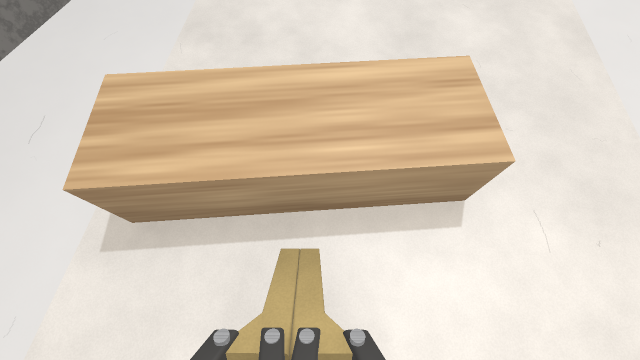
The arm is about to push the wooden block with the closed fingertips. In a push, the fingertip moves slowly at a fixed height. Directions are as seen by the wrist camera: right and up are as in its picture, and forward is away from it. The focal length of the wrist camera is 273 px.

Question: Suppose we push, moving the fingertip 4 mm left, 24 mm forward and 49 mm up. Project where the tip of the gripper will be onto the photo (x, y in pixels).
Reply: [295, 165]

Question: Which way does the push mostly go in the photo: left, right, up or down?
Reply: up

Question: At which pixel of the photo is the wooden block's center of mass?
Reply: [296, 141]

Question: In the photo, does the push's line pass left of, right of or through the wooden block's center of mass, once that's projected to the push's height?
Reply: Through it

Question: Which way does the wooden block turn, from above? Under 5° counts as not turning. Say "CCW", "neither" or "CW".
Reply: neither

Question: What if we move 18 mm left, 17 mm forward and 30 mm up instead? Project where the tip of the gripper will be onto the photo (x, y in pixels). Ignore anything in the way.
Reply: [267, 201]

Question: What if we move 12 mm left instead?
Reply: [275, 267]

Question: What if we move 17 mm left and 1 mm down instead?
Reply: [264, 269]
